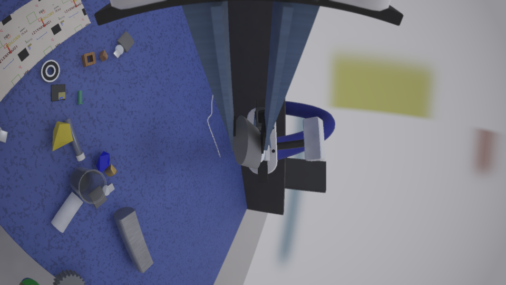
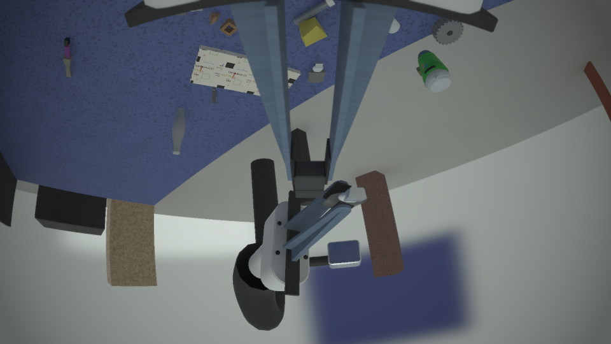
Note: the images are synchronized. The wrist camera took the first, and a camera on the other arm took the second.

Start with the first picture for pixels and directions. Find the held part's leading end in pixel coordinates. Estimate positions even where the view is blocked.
x=265, y=153
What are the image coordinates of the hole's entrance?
x=262, y=116
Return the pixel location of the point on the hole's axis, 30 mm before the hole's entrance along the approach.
x=262, y=104
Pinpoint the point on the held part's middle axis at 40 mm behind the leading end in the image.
x=246, y=142
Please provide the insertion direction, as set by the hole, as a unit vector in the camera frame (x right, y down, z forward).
[0.04, 0.15, 0.99]
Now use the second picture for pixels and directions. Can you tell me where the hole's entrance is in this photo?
x=309, y=189
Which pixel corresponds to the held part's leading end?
x=357, y=193
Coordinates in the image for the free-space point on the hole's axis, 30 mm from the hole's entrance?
x=308, y=209
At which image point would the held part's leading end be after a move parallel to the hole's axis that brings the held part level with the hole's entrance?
x=358, y=191
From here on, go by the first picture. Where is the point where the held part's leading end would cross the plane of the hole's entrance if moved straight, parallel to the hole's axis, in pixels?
x=265, y=153
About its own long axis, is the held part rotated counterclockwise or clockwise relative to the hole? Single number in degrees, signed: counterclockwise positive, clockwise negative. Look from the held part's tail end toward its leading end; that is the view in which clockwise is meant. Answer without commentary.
0
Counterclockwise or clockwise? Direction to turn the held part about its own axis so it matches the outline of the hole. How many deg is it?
0°
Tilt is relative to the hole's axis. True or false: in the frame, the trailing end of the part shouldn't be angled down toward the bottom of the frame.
False
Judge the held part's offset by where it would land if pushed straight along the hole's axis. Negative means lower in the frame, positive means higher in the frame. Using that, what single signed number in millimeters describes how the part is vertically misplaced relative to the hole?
-31 mm
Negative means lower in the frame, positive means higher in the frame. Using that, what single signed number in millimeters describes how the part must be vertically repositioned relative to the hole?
+31 mm
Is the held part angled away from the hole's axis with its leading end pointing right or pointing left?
right
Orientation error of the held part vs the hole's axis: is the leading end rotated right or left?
right
